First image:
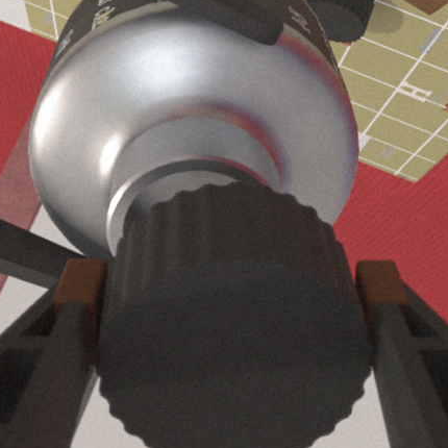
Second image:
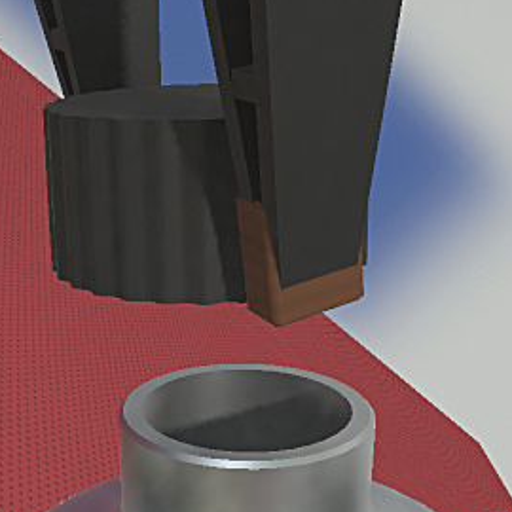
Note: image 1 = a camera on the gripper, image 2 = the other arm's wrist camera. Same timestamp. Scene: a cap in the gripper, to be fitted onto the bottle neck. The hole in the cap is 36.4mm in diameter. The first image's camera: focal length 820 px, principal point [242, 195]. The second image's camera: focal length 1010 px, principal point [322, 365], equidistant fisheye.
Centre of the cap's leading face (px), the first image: [229, 286]
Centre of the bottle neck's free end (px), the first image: [196, 234]
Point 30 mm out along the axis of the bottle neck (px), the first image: [198, 339]
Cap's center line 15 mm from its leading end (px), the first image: [233, 344]
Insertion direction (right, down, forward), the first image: [-0.05, -0.54, 0.84]
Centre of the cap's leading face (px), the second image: [209, 256]
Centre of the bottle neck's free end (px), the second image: [246, 406]
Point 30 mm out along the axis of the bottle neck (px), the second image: [252, 189]
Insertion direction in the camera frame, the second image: [-0.04, 0.94, 0.35]
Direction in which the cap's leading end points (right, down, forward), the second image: [-0.01, 0.93, 0.37]
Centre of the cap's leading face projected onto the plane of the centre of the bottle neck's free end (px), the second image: [208, 397]
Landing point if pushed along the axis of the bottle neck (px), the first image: [224, 220]

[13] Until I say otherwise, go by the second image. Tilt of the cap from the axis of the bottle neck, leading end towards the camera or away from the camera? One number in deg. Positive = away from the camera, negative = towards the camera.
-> 1

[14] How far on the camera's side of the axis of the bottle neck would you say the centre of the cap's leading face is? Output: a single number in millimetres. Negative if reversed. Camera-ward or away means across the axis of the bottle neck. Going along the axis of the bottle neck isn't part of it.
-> -3.3

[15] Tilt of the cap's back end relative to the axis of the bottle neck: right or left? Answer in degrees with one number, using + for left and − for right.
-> 2

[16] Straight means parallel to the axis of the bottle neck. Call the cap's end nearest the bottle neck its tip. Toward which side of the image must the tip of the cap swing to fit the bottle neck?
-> Left

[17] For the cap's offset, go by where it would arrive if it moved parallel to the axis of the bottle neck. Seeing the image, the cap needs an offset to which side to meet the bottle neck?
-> The right

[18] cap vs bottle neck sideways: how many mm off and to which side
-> 5.3 mm, left
